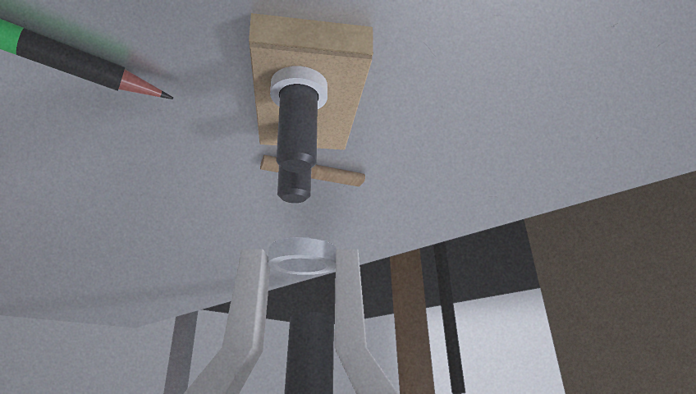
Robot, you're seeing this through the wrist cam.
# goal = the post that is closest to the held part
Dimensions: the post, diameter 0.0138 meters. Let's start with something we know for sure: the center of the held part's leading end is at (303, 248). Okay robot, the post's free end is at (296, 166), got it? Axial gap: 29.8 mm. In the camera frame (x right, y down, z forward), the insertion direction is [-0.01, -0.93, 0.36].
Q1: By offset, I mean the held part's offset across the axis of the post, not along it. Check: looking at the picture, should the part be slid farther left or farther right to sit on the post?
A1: Farther left
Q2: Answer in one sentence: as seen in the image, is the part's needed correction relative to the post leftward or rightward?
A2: Its needed correction is leftward.
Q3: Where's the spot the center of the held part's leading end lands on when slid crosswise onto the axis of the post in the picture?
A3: (293, 251)
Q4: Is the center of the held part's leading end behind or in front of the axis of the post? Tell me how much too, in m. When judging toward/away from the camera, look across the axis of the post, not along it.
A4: In front, 0.003 m
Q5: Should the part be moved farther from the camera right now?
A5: Yes
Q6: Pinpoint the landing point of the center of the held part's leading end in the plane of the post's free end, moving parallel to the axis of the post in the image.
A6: (305, 162)
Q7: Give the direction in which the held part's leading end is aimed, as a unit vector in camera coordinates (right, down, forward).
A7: [0.00, -0.91, 0.43]
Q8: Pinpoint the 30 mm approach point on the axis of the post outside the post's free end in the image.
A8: (293, 251)
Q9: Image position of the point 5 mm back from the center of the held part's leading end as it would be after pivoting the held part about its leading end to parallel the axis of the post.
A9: (302, 264)
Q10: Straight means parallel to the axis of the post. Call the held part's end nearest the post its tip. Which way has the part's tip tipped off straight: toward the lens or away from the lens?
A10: Away from the lens, by 4°.
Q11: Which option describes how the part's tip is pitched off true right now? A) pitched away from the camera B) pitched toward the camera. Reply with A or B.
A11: A
